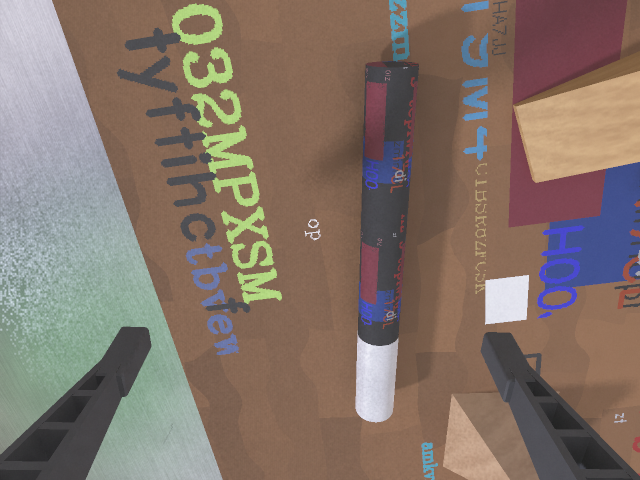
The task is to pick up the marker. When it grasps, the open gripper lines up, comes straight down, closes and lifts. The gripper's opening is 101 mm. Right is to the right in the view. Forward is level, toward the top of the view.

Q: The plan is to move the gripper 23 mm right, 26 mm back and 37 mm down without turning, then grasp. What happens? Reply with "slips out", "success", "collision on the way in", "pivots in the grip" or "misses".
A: success

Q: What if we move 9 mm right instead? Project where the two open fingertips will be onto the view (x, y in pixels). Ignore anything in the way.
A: [179, 337] and [510, 342]

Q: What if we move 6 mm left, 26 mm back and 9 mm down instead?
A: [152, 381] and [443, 385]

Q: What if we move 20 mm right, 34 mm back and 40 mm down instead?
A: [243, 341] and [488, 345]

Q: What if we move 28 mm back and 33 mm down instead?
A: [189, 341] and [445, 345]
